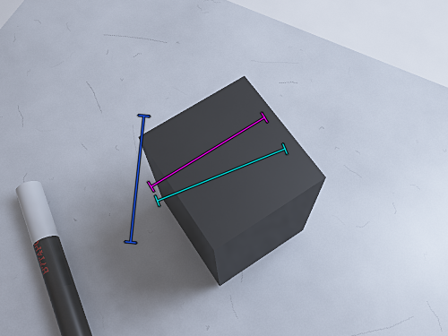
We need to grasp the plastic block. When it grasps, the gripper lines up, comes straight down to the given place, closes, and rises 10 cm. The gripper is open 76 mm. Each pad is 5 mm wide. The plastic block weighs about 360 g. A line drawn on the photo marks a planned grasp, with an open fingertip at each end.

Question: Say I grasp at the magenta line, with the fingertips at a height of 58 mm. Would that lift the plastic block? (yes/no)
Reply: yes
